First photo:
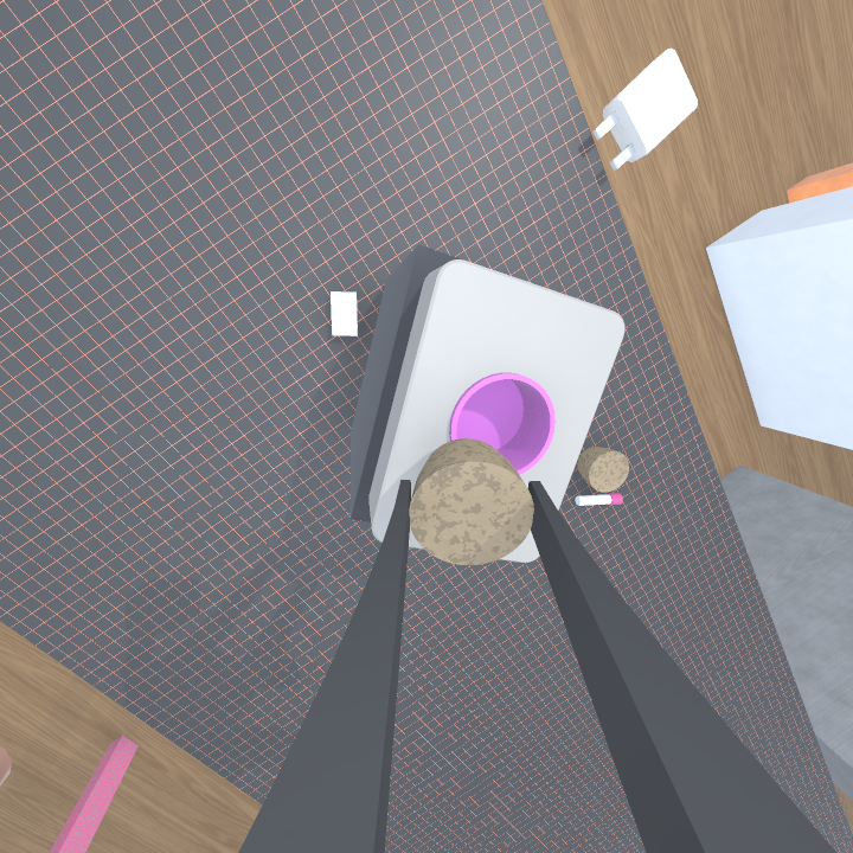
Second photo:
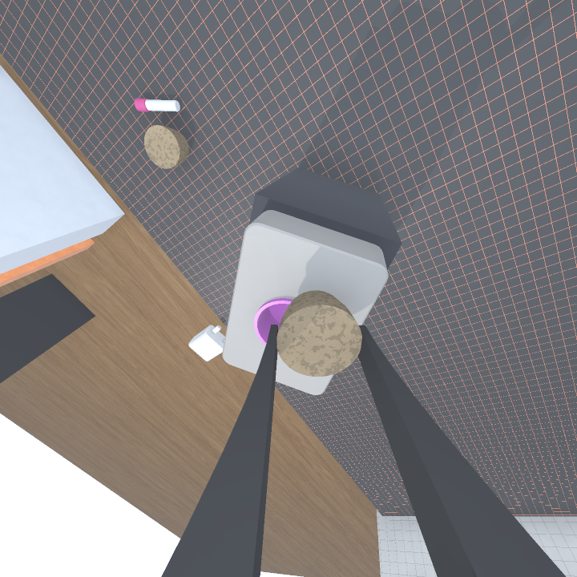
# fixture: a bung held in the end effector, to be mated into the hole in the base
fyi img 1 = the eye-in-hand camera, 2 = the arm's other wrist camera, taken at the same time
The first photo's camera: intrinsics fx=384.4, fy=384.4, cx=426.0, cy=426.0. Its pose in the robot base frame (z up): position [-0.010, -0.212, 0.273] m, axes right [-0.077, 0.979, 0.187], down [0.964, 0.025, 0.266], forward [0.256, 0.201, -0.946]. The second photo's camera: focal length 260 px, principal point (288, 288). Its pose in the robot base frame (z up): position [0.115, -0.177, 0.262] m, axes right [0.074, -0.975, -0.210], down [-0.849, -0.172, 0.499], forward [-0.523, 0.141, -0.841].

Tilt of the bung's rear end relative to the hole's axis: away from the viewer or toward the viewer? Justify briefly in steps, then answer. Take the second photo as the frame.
Leading end at (314, 316)
20 mm back along its center line: (318, 340)
If it were straight, that would be at (308, 344)
The difference has a component of 5.9 px toward the viewer
At about 1.78 px/mm, that's 5.9 / 1.78 = 3.3 mm
Its rear end leans asin(3.3 / 20) = 9° that way, so its leading end points away from the viewer
=> toward

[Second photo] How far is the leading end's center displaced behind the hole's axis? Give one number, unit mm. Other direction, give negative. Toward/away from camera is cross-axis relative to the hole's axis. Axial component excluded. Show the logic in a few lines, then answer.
The second photo: leading end at (314, 316), hole at (287, 329)
The first photo: leading end at (464, 476), hole at (504, 428)
Let g be the gap along the axis, d the offset away from the second photo's camera, and s the offset to the right in the second photo
s ≈ 11.8 mm
In the second photo it looks -10.4 mm out along the axis: 0.66 g + 0.75 d - 0.05 s = -10.4
In the first photo it looks 20.5 mm across the axis (down is positive): -0.91 d + 0.42 s = 20.5
Solving: g = 4.5 mm, d = -17.1 mm
=> -17.1

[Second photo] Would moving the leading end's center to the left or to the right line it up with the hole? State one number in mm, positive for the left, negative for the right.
+11.8

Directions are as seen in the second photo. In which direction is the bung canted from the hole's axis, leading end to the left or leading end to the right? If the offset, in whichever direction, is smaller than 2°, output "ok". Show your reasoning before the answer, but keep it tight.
Leading end at (314, 316)
20 mm back along its center line: (318, 340)
If it were straight, that would be at (308, 344)
The difference has a component of 8.0 px to the right
At about 2.4 px/mm, that's 8.0 / 2.4 = 3.3 mm
Its rear end leans asin(3.3 / 20) = 9° that way, so its leading end points to the left
=> left
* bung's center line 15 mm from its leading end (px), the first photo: (468, 502)
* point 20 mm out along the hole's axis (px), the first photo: (530, 447)
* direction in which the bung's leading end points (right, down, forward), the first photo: [0.01, -0.39, 0.92]
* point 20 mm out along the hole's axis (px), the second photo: (278, 356)
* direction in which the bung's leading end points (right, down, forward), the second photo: [0.01, -0.39, 0.92]
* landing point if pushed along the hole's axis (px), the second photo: (315, 311)
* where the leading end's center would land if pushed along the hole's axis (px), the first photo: (461, 471)

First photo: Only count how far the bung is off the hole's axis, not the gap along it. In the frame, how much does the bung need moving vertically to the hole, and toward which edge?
14.5 mm, toward the top edge

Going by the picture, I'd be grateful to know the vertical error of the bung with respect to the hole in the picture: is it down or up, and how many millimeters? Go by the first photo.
Down, 14.5 mm
